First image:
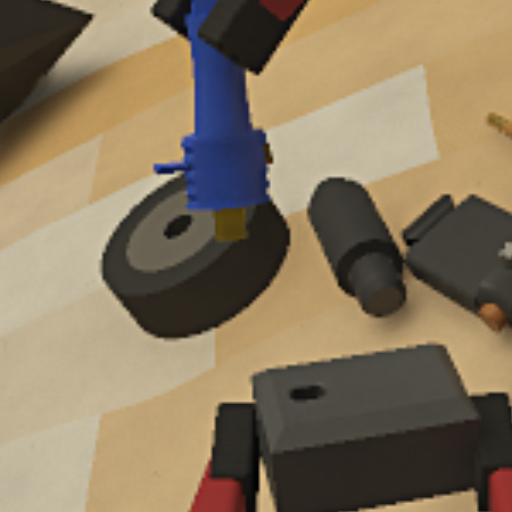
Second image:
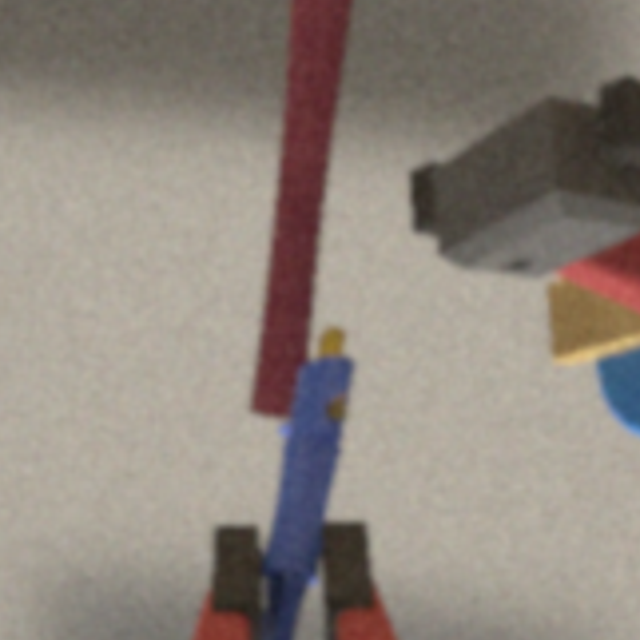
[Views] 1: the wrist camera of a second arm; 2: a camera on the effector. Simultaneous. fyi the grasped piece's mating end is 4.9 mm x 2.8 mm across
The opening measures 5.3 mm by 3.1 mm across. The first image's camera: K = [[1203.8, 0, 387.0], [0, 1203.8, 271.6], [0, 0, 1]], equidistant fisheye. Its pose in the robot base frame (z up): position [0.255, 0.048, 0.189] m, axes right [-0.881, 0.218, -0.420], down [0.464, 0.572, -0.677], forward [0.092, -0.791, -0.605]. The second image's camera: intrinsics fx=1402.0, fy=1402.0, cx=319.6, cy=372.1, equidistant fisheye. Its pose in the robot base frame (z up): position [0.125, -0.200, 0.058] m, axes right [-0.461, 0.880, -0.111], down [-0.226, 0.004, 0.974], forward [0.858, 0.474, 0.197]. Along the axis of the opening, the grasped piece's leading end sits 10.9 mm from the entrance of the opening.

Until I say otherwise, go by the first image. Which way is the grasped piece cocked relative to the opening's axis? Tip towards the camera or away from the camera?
towards

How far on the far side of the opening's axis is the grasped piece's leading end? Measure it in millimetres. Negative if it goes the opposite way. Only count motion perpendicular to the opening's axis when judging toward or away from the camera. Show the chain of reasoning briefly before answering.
The first image: tip at [231, 238], opening at [307, 391]
The second image: tip at [333, 332], opening at [519, 265]
Let g be the gap along the axis, d the offset away from the first image's camera, and s the offset to the right in the first image
s ≈ -9.3 mm
In the first image it looks 24.5 mm out along the axis: 0.8 g + 0.61 d + 0.02 s = 24.5
In the second image it looks 7.3 mm out along the axis: 0.96 g - 0.19 d - 0.22 s = 7.3
Solving: g = 10.7 mm, d = 26.4 mm
So: 26.4

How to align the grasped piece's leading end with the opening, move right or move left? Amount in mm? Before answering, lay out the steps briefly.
Tip at [231, 238], opening at [307, 391]
Gap along the axis ≈ 10.9 mm
Pushed straight in, it lands at [237, 297]
Its miss has a component of 61.6 px left
Scale that way ≈ 6.62 px/mm
Offset = 61.6 / 6.62 = 9.3 mm
So: right, 9.3 mm
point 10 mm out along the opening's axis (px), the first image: [303, 334]
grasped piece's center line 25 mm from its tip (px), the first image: [219, 78]
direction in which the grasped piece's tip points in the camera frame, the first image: [0.04, 0.95, 0.30]
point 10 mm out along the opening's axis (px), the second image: [524, 332]
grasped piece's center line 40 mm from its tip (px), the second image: [280, 616]
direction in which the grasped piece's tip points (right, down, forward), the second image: [0.17, -0.92, 0.36]
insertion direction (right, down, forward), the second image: [-0.03, -0.97, 0.22]
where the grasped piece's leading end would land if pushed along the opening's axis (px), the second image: [331, 257]
